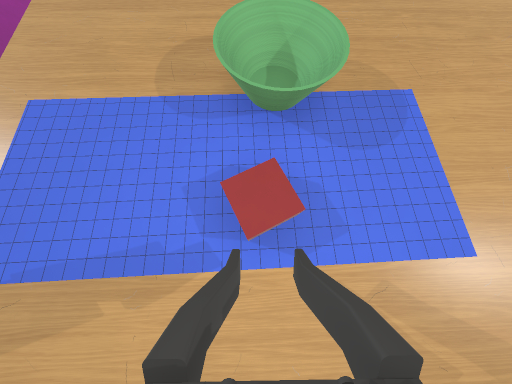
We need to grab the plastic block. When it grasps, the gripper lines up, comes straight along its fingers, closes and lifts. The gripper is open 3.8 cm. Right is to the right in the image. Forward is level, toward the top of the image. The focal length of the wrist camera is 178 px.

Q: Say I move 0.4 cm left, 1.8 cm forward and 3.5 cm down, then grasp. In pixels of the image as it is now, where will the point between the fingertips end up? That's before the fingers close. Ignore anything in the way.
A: (259, 239)

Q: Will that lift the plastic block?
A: No
